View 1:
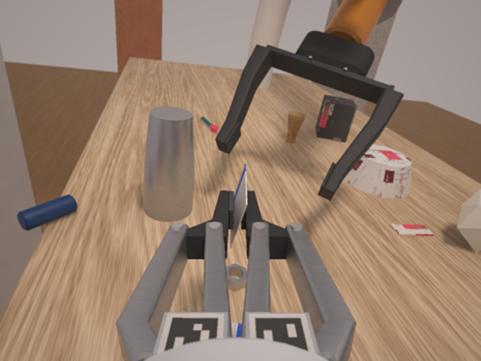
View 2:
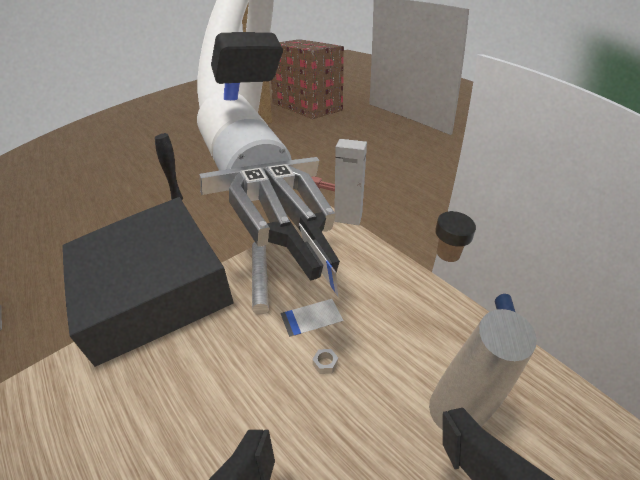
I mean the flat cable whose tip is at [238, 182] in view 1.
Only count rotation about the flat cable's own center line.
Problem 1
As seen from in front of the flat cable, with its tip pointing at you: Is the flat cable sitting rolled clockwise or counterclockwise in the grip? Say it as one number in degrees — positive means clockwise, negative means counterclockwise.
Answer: -16.9
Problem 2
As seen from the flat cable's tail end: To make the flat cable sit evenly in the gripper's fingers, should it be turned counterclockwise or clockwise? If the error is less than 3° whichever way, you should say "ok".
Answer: counterclockwise
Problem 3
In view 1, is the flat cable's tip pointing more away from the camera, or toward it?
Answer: away
